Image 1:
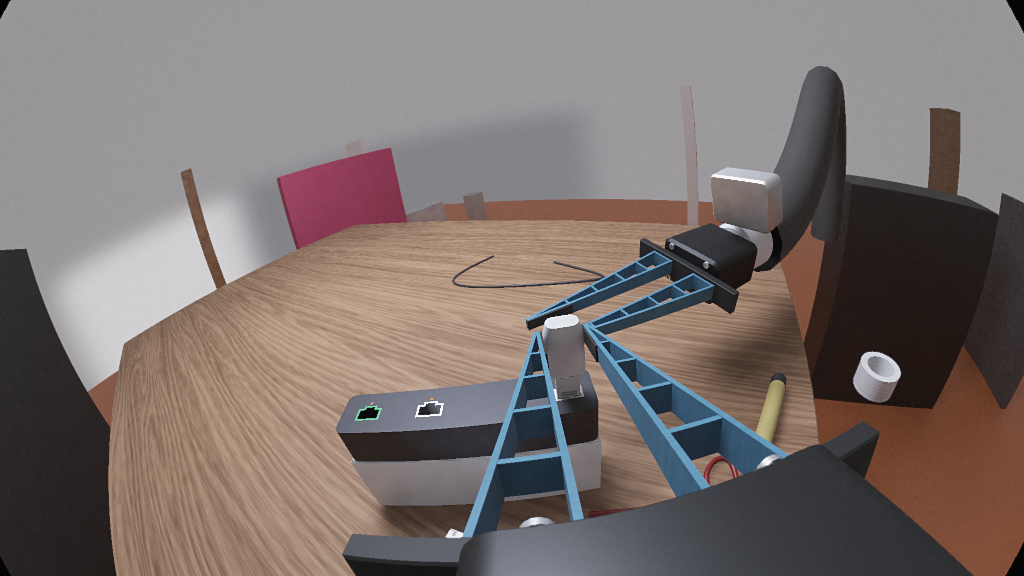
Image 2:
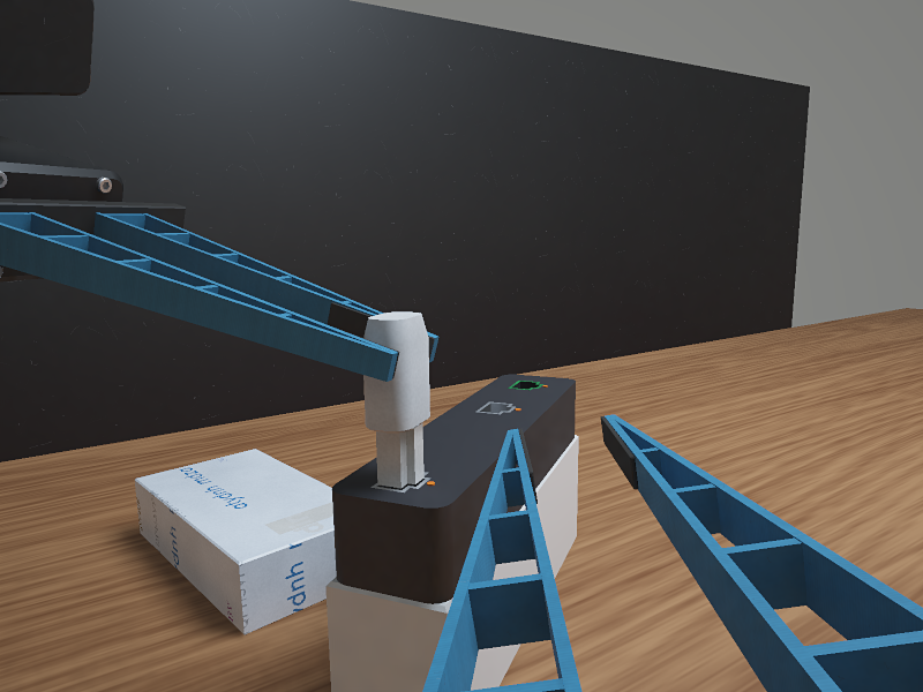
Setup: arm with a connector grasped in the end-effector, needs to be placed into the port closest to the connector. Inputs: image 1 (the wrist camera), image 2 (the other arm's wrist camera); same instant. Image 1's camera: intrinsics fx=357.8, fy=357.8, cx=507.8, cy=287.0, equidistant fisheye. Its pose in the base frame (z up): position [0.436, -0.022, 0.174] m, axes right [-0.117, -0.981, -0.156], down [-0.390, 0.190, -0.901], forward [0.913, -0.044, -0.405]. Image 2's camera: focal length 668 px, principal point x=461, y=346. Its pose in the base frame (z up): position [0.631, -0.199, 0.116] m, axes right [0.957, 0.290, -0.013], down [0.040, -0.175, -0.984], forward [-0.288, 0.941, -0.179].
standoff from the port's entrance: 0 mm

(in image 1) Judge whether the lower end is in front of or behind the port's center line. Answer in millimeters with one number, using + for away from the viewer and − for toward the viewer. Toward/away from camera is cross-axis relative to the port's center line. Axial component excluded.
0
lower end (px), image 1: x=568, y=392
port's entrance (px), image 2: x=400, y=480
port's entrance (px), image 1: x=568, y=392
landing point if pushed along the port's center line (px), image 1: x=568, y=393

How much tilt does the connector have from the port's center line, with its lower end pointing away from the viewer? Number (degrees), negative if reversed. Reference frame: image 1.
0

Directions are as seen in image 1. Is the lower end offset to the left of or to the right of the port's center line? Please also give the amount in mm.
0 mm
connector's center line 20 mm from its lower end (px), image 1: x=565, y=361
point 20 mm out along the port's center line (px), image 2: x=398, y=404
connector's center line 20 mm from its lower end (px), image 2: x=398, y=403
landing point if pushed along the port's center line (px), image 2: x=400, y=479
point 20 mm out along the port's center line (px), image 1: x=565, y=361
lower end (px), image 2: x=400, y=479
